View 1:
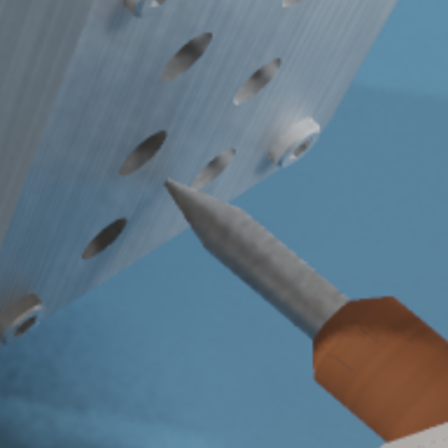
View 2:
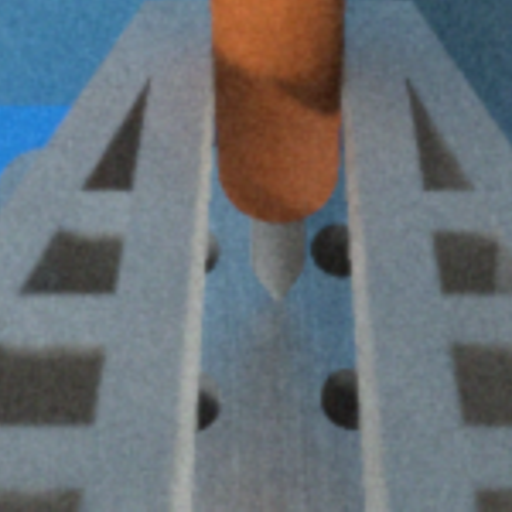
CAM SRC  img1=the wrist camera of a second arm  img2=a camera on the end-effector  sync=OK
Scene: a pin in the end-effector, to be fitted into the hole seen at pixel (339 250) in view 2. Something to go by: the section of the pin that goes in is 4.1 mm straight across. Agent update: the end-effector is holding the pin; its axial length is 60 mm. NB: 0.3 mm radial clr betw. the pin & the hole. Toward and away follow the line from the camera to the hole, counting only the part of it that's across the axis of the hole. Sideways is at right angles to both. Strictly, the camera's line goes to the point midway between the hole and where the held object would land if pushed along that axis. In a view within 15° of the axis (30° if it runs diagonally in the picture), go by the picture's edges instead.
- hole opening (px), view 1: (104, 238)
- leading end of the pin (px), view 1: (166, 181)
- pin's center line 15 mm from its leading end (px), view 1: (309, 301)
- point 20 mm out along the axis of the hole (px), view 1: (273, 418)
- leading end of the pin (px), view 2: (278, 298)
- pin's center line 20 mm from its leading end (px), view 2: (278, 162)
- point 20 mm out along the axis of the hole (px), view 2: (364, 97)
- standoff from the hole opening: 0 mm
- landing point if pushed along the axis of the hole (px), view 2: (278, 299)
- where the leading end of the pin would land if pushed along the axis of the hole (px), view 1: (165, 180)
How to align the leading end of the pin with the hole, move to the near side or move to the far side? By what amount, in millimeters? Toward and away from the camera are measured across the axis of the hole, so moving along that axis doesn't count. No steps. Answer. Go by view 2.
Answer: 5 mm to the far side
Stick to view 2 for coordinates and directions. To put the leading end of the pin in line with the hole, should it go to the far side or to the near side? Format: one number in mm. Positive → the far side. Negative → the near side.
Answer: 5
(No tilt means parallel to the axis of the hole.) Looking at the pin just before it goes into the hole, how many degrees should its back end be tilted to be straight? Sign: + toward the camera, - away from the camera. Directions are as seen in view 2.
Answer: -4°
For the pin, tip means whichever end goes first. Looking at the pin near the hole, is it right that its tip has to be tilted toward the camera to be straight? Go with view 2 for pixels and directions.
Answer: Yes
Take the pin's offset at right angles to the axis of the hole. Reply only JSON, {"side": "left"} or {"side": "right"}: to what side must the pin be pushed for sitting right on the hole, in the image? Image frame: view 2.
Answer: {"side": "right"}
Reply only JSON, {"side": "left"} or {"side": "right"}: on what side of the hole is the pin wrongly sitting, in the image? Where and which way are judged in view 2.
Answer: {"side": "left"}
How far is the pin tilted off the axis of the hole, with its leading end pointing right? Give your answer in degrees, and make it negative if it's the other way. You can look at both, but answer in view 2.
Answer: 3
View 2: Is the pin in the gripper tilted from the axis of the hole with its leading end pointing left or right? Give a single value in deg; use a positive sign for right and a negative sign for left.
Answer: 3
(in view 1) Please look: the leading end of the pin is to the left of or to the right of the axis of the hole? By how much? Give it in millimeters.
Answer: 6 mm right
